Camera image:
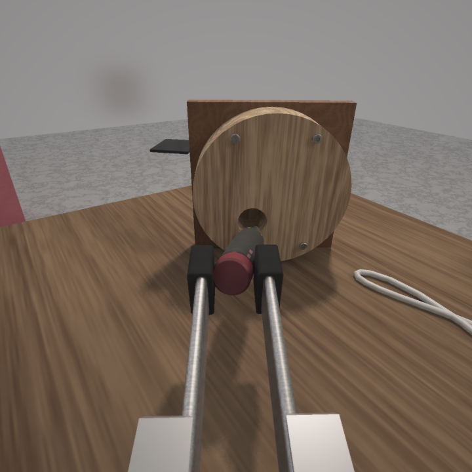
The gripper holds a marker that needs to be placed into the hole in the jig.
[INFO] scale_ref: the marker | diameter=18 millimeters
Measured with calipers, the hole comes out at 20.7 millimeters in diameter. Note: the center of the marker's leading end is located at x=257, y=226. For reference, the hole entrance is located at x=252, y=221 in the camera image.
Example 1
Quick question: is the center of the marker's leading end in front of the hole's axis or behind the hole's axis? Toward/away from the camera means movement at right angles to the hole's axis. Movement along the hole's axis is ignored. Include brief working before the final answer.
Leading end at x=257, y=226, hole at x=252, y=221
Gap along the axis ≈ 0.4 mm
Pushed straight in, it lands at x=257, y=226
Its miss has a component of 5.5 px away from the viewer
Scale that way ≈ 1.2 px/mm
Offset = 5.5 / 1.2 = 4.6 mm
Answer: behind

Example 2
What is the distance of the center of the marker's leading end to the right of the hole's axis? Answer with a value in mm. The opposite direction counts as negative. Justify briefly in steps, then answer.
Leading end at x=257, y=226, hole at x=252, y=221
Gap along the axis ≈ 0.4 mm
Pushed straight in, it lands at x=257, y=226
Its miss has a component of 4.3 px to the right
Scale that way ≈ 1.36 px/mm
Offset = 4.3 / 1.36 = 3.2 mm
Answer: 3.2

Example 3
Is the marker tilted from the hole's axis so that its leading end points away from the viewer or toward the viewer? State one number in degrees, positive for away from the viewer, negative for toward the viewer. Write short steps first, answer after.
Leading end at x=257, y=226
50 mm back along its center line: x=247, y=244
If it were straight, that would be at x=265, y=264
The difference has a component of 20.1 px toward the viewer
At about 1.39 px/mm, that's 20.1 / 1.39 = 14.5 mm
Its rear end leans asin(14.5 / 50) = 17° that way, so its leading end points away from the viewer
Answer: 17

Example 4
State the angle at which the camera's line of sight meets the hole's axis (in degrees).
28°

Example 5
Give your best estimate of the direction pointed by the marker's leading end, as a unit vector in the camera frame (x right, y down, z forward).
[0.18, -0.25, 0.95]
